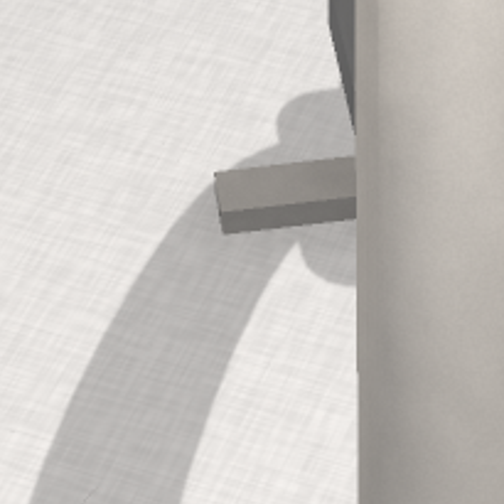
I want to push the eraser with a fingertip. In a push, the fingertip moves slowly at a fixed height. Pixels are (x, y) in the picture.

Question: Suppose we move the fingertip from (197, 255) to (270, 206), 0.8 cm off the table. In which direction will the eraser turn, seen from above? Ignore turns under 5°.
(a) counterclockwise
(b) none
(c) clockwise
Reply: c
